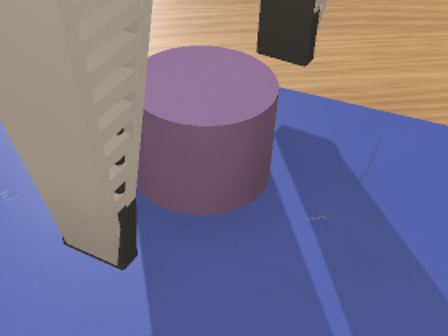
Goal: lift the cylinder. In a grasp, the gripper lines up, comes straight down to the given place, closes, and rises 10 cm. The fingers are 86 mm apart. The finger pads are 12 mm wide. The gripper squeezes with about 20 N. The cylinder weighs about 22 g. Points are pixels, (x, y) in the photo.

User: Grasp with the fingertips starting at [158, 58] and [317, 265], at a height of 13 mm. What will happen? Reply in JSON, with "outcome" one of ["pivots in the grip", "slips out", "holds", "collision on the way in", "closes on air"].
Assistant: {"outcome": "holds"}
